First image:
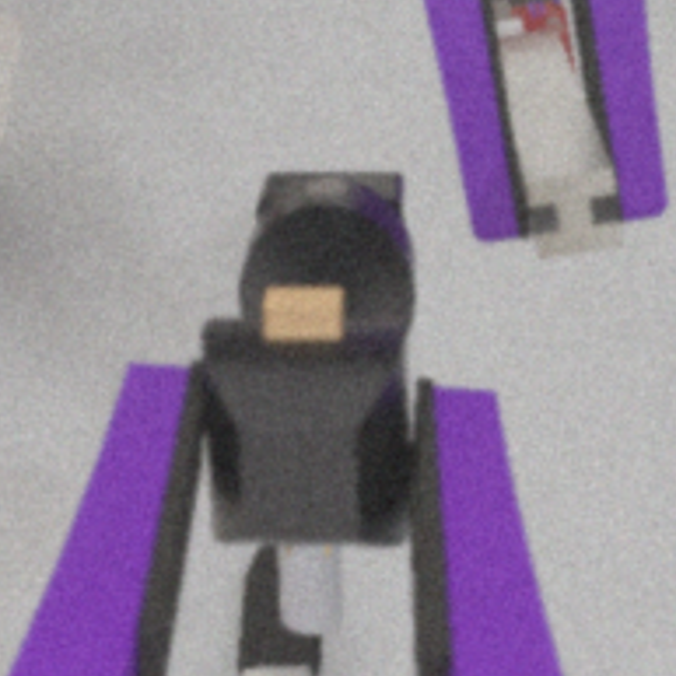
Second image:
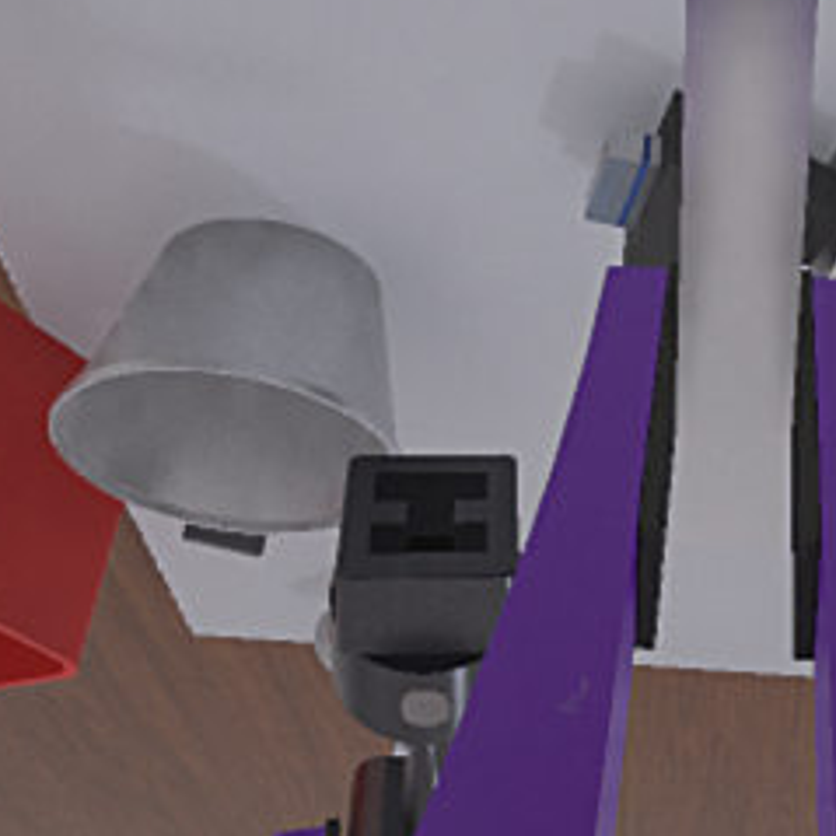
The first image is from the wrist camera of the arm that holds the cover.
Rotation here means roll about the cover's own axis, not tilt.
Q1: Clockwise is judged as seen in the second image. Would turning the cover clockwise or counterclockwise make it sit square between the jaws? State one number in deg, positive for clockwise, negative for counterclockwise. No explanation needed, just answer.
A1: -5
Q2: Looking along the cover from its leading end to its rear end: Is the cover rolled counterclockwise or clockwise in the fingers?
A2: Clockwise
